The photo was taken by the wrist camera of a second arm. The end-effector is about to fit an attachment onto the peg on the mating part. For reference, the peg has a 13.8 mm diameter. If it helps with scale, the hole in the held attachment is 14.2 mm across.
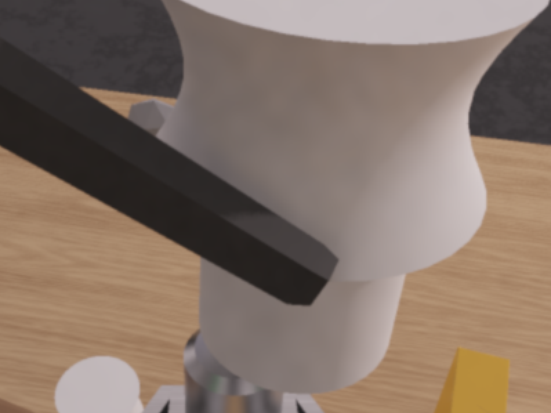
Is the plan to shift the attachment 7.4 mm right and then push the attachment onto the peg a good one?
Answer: Not yet. That move goes the wrong way. Shift the attachment 7.4 mm left. Then slide it straight on.
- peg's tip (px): (235, 347)
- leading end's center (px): (293, 320)
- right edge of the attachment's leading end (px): (388, 328)
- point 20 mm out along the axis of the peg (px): (238, 228)
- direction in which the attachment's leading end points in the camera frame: [-0.06, 0.80, 0.60]
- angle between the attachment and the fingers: 70°
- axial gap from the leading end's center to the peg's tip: 5.4 mm
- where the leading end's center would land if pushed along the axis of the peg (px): (291, 350)
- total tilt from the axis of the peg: 2°
